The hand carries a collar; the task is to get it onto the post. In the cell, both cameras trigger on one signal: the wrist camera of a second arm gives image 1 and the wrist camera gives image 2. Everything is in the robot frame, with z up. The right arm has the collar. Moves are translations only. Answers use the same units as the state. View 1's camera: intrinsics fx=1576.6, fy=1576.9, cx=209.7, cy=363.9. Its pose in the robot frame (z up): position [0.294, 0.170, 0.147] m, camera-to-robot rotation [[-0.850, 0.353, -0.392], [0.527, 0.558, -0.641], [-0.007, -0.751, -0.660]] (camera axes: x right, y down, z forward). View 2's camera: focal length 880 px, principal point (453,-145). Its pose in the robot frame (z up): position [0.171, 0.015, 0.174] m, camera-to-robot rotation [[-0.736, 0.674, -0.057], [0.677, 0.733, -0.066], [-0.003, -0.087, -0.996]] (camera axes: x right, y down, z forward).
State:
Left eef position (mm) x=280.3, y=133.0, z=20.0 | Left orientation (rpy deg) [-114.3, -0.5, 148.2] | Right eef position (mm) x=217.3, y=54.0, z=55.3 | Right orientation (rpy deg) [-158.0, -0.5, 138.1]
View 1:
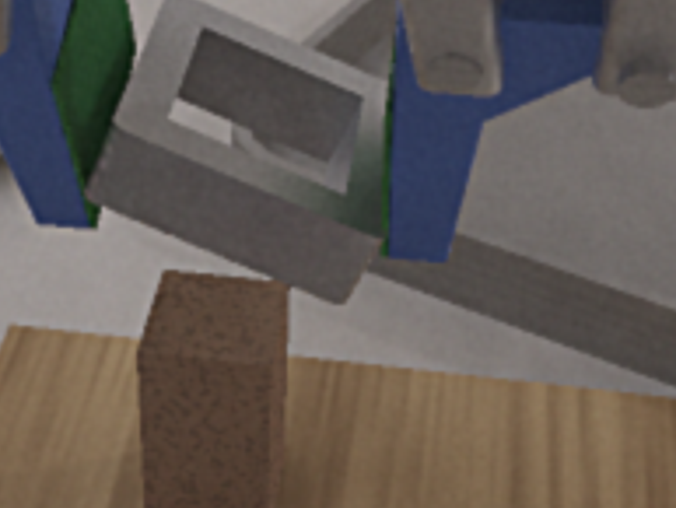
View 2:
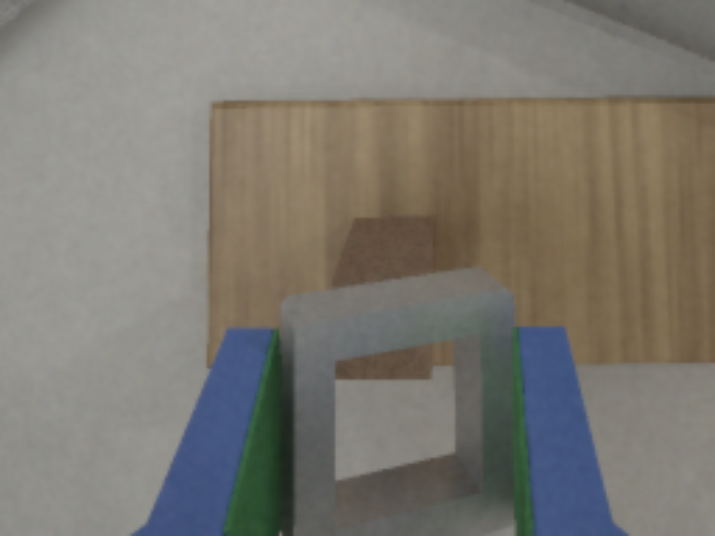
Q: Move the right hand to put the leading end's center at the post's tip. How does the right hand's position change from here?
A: x=1.9, y=-1.5, z=-19.3
